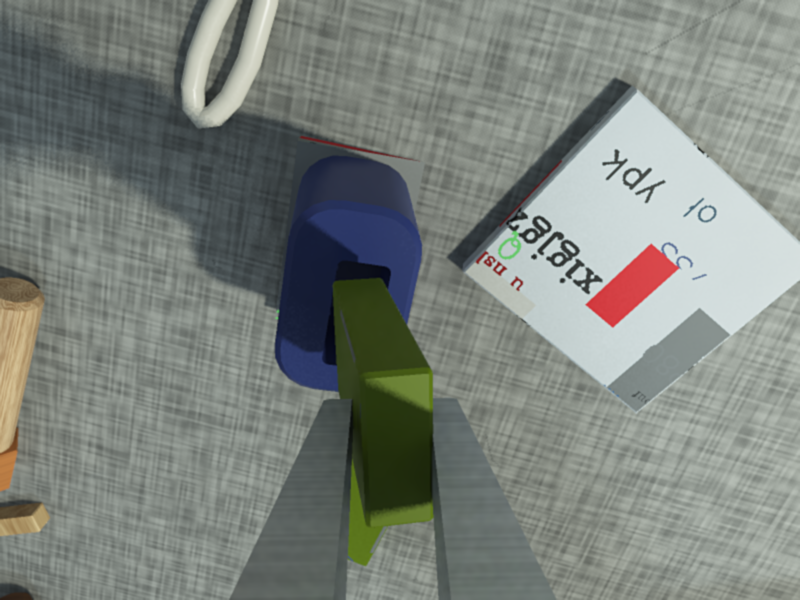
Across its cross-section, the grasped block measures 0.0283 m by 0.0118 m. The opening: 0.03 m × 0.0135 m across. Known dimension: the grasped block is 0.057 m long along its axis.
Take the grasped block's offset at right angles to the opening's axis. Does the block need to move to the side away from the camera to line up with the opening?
Yes
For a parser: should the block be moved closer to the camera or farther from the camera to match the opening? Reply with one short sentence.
It should be moved farther from the camera.
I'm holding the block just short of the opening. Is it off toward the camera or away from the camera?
It's off toward the camera.
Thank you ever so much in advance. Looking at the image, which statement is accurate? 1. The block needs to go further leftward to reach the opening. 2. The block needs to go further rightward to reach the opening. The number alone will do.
1
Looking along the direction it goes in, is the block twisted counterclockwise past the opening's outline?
Yes.
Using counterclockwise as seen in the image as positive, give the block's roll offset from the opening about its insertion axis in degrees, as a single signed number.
11
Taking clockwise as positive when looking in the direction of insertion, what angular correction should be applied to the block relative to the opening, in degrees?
11°
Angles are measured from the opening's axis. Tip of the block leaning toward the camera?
No
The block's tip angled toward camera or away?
away
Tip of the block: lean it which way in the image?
Right
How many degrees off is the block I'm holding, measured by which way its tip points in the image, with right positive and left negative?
-6°
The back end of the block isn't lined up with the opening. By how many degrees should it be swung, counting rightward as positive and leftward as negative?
-6°
